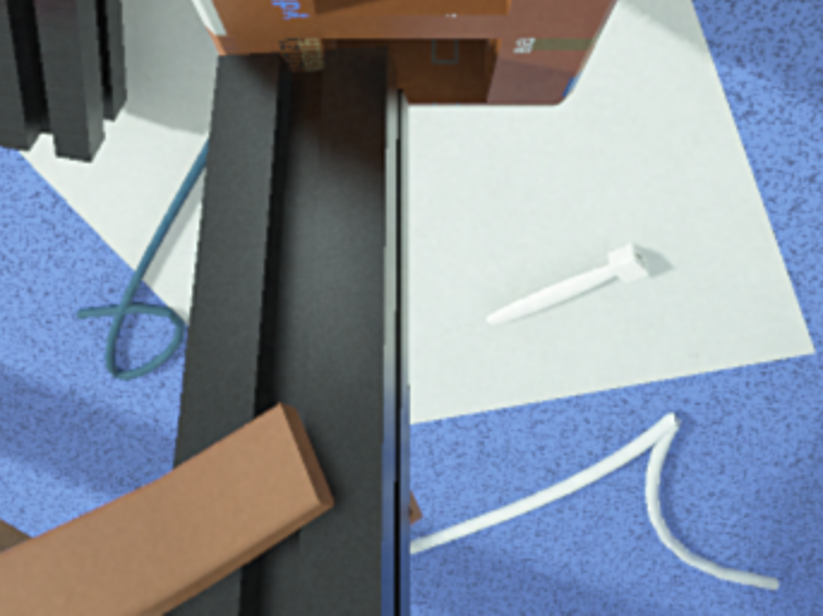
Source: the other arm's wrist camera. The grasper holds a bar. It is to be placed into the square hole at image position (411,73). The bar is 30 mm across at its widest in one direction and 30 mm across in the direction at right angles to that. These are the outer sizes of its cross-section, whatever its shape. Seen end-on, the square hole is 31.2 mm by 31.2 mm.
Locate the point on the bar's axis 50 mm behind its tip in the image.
(306, 368)
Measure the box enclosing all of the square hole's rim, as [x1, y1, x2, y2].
[320, 38, 502, 103]
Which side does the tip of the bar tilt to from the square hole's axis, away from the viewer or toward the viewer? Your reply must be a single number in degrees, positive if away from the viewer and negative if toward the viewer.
1.4
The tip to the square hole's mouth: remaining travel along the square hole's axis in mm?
2.1 mm
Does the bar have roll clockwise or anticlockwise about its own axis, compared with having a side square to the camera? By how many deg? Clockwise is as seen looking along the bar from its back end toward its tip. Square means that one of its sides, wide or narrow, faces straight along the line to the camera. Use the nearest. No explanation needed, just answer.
anticlockwise, 13.5°
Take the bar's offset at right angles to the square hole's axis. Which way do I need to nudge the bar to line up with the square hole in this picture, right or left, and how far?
Right, 16.9 mm
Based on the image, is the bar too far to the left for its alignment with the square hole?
Yes
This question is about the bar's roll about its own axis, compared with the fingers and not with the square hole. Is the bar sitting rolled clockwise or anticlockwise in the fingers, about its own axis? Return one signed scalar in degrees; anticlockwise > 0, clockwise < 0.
-11.1
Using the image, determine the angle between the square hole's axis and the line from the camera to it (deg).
67.4°
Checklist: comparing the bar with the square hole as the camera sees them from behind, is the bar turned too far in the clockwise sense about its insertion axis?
No
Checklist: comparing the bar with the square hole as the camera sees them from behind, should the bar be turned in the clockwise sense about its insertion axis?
Yes
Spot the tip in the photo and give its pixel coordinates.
(320, 84)
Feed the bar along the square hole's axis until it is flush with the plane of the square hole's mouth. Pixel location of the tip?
(321, 74)
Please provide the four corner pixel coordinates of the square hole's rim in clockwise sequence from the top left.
(320, 38), (502, 38), (486, 103), (334, 103)
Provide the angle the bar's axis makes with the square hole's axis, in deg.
1.4°
